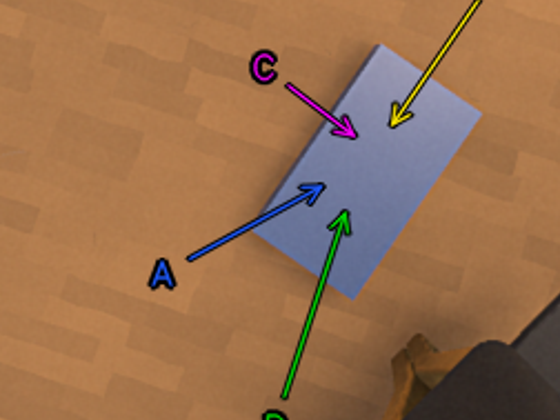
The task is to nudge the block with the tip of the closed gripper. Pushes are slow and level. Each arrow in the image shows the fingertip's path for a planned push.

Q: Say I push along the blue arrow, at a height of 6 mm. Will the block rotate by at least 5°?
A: No.
